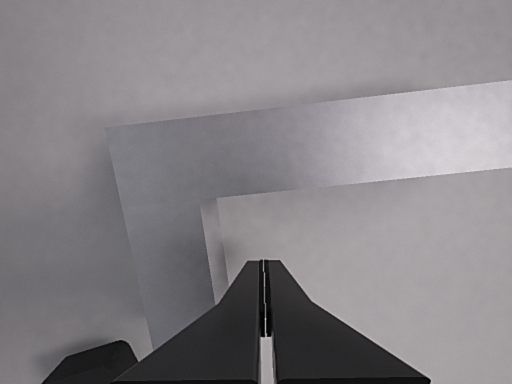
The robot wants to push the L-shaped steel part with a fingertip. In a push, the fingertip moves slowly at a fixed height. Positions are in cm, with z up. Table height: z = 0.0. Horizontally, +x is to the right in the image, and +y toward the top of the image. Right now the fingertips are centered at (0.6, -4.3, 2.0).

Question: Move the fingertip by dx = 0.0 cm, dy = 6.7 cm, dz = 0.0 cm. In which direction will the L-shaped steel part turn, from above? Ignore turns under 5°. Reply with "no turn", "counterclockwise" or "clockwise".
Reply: no turn
